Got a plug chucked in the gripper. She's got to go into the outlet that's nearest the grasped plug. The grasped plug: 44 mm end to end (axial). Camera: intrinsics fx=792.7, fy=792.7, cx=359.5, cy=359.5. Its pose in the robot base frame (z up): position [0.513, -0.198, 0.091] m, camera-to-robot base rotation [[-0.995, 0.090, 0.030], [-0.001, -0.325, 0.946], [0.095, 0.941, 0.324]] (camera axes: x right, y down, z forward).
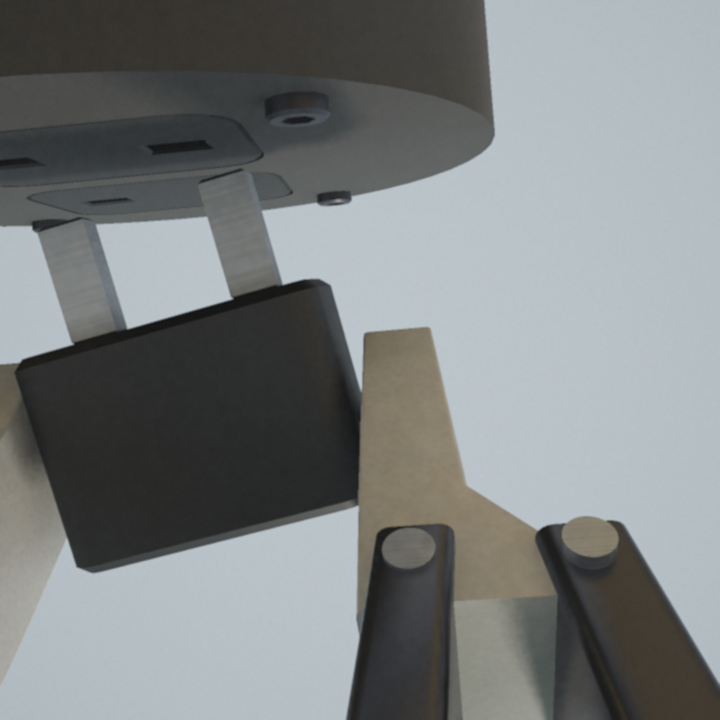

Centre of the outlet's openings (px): (91, 156)
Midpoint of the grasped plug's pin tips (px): (143, 199)
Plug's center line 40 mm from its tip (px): (231, 491)
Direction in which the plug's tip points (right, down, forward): [-0.27, -0.96, -0.08]
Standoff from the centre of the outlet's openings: 0.57 cm
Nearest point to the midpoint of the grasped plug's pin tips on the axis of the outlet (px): (96, 201)
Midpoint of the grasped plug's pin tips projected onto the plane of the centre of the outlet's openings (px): (138, 155)
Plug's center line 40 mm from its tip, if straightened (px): (177, 501)
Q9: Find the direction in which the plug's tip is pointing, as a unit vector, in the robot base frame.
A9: [0.18, 0.23, -0.96]
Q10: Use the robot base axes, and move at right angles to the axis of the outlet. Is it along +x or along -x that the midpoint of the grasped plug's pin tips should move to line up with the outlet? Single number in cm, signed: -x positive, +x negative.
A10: -0.55
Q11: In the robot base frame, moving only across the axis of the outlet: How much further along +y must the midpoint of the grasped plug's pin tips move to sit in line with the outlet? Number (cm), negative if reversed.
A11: -0.21
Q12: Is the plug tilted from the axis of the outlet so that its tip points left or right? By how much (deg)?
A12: Left, 10.1°
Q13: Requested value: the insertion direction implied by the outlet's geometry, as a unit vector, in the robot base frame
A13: [0.00, 0.25, -0.97]
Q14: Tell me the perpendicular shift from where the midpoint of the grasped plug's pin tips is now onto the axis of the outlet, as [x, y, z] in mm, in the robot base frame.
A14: [5.5, -2.1, -0.5]
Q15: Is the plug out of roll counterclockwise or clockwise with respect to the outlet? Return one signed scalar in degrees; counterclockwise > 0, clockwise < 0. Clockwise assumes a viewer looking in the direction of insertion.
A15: 3.2
